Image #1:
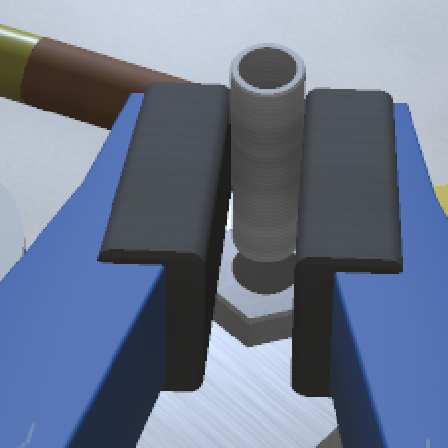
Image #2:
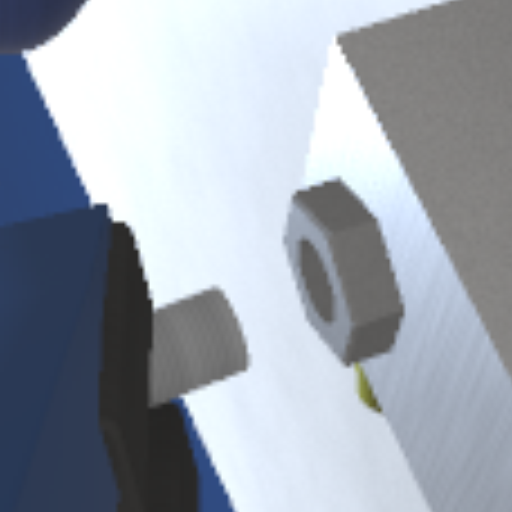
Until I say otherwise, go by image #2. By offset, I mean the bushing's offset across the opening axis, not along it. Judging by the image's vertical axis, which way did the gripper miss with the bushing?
Down

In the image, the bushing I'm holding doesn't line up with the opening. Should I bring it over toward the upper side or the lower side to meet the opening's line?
upper

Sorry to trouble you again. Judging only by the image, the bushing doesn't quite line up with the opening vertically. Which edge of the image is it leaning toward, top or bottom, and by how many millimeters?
Bottom, 1.4 mm

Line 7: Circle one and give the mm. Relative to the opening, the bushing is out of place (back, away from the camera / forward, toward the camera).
Forward, toward the camera, 2.7 mm
